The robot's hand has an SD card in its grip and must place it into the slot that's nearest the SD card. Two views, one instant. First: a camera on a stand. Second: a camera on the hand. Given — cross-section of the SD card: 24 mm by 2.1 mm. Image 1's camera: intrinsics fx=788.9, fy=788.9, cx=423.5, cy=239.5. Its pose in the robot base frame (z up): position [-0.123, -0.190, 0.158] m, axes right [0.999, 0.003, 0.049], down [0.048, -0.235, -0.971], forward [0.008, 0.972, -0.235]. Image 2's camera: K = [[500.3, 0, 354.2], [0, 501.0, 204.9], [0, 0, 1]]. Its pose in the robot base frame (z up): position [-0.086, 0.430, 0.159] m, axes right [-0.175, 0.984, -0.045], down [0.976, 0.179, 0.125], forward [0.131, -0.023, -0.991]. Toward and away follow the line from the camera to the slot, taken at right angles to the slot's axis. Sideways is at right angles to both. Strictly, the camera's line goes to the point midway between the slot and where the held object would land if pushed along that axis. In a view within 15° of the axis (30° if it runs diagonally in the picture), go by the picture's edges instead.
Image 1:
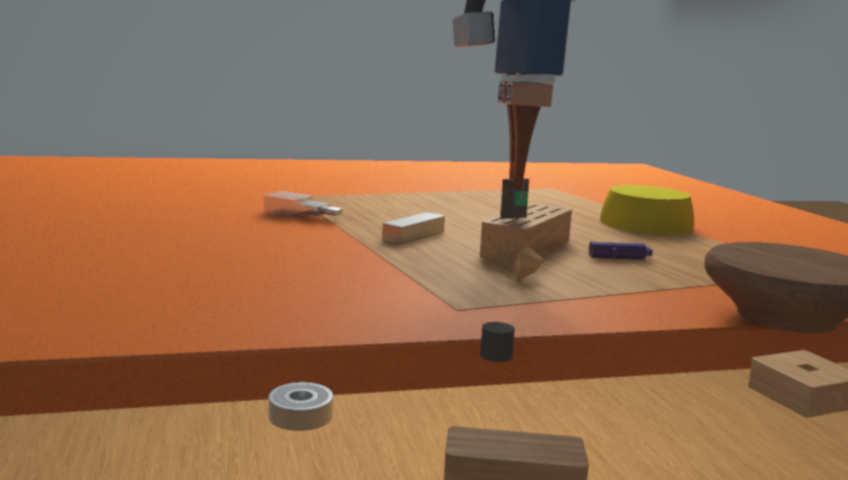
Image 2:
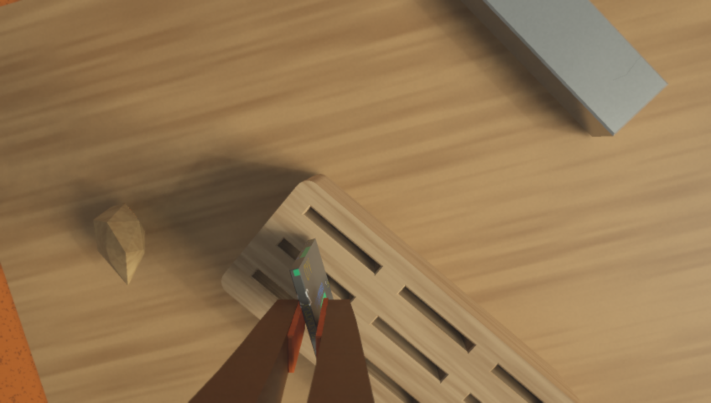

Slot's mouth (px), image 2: (315, 271)
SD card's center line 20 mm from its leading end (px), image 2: (317, 306)
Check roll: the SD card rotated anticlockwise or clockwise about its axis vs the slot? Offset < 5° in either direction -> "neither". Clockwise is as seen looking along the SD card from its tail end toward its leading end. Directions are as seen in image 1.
Clockwise
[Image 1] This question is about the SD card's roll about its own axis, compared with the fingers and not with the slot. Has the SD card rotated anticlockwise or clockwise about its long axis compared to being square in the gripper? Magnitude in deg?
Anticlockwise, 16°
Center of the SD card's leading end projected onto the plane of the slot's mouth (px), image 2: (325, 280)
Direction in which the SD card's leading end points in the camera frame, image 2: [0.03, -0.12, 0.99]
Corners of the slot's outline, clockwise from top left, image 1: (503, 223), (515, 218), (519, 218), (506, 223)
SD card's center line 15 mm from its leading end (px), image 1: (514, 199)
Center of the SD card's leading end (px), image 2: (324, 281)
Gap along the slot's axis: 1.5 mm
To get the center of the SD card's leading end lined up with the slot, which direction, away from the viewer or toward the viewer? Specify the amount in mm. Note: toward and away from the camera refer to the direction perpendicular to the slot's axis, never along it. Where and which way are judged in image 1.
Toward, 3.1 mm
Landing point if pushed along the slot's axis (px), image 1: (513, 220)
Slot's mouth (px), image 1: (511, 221)
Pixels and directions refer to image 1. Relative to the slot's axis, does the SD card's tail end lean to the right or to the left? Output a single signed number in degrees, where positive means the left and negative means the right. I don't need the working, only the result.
1
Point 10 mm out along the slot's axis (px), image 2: (310, 281)
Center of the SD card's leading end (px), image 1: (513, 218)
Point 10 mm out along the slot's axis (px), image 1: (512, 208)
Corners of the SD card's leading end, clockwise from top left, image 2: (308, 240), (315, 237), (340, 323), (333, 324)
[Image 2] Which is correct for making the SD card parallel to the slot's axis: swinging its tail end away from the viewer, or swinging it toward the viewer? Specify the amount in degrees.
Away, 1°
